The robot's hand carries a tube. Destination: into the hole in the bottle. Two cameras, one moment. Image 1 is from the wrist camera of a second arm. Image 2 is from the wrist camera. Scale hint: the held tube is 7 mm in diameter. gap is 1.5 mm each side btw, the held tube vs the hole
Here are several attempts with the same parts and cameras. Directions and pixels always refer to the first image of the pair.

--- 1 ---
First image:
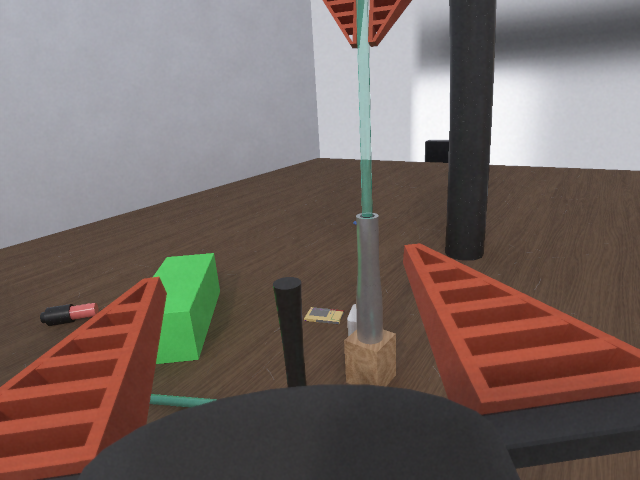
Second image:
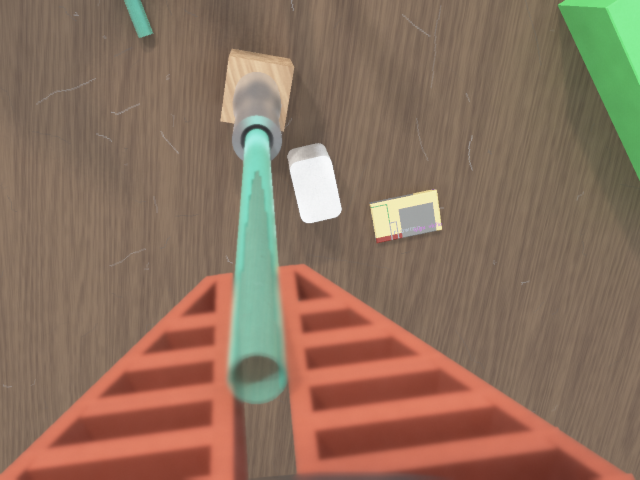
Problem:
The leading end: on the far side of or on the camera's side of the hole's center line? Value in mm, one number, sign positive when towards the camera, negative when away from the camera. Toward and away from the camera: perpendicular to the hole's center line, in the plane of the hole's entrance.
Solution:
0.0
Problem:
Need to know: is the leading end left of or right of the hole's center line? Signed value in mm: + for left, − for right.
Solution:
0.0
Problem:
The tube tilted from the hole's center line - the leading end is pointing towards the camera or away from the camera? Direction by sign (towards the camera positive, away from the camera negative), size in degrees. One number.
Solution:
0
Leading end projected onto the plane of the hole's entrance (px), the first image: [367, 215]
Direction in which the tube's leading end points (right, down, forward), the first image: [0.06, 0.94, 0.34]
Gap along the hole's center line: 0.1 mm

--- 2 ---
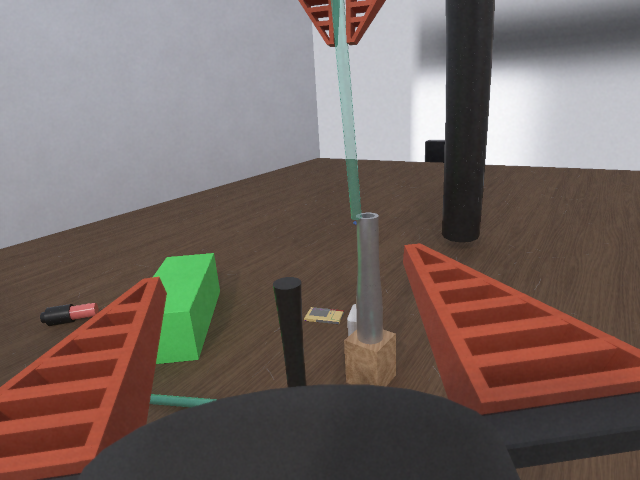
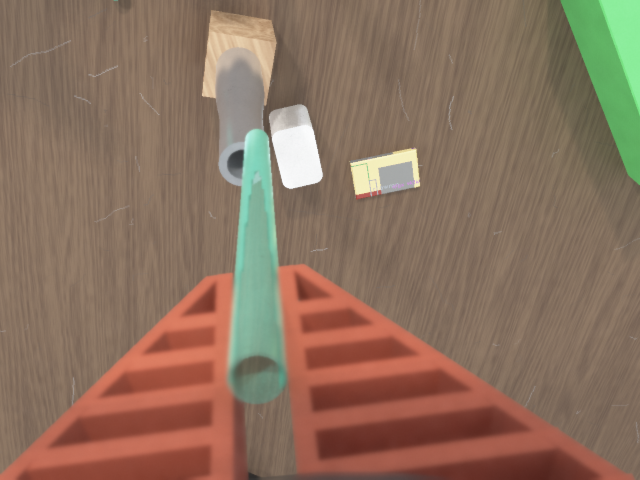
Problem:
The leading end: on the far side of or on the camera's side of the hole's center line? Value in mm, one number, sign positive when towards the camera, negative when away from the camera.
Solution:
5.8
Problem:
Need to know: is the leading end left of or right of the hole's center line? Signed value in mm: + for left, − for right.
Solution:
7.1
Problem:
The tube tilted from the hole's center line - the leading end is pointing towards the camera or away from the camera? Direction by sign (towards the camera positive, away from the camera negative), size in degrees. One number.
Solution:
-11
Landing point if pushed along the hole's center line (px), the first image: [356, 218]
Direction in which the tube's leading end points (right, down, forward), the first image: [0.12, 0.85, 0.51]
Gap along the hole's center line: 0.8 mm

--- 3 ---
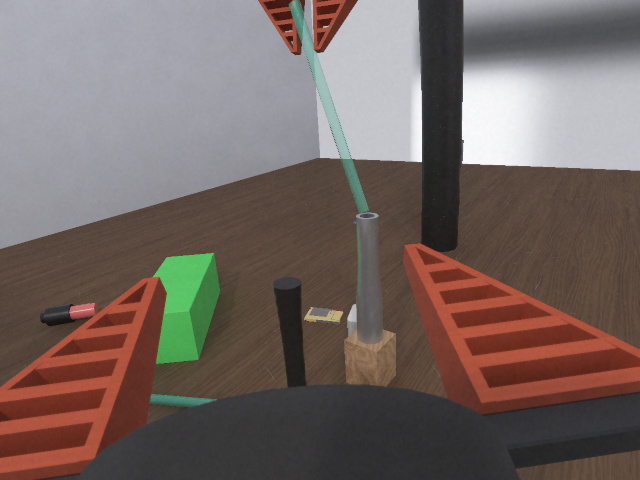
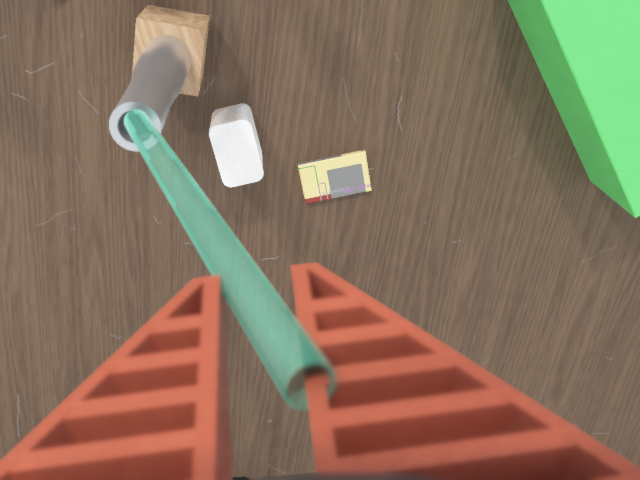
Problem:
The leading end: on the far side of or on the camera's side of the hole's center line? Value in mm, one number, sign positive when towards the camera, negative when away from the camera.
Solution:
2.2
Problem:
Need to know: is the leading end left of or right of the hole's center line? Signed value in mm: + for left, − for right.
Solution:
2.2
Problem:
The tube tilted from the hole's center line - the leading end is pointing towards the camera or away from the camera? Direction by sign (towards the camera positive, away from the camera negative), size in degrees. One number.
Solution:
5
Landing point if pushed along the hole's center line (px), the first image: [364, 216]
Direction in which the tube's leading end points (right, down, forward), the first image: [0.34, 0.92, 0.22]
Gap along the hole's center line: 3.9 mm

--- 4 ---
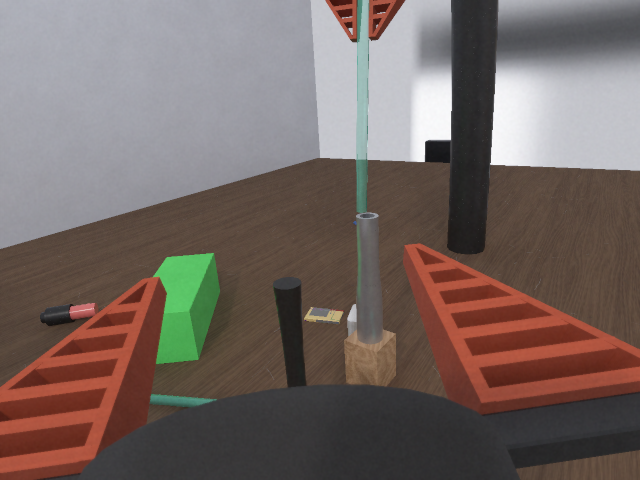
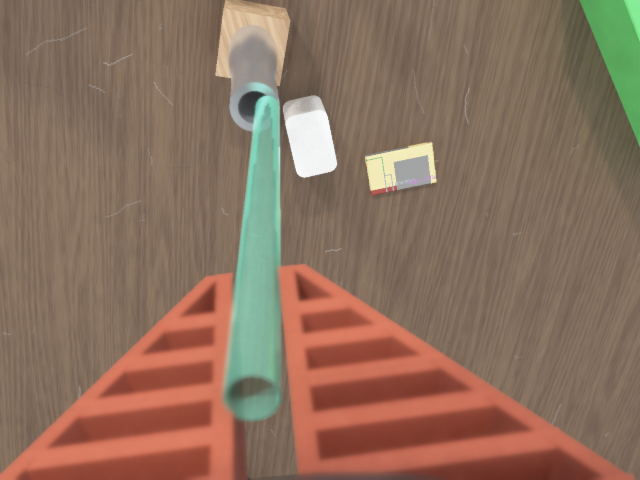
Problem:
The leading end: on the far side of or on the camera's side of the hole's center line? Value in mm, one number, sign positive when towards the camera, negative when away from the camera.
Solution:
-0.7
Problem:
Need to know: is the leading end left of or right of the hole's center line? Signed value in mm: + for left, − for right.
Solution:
3.7
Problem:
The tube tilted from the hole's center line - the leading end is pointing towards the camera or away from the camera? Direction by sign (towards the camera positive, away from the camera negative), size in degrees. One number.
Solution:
-1
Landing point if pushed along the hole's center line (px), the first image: [361, 215]
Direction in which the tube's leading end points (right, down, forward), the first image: [0.03, 0.93, 0.36]
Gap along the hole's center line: 3.1 mm
